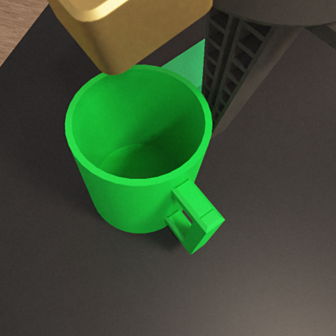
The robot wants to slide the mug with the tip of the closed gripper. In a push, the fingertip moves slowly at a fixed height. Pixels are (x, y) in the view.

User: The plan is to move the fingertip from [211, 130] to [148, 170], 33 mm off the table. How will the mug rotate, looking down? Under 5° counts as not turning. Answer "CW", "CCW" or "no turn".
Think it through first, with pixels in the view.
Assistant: In the view, it goes mostly left.
The center of mass is at [144, 169].
The push's line passes through the center of mass.
Pushing left, through the center of mass, slides it with almost no turn.
Answer: no turn
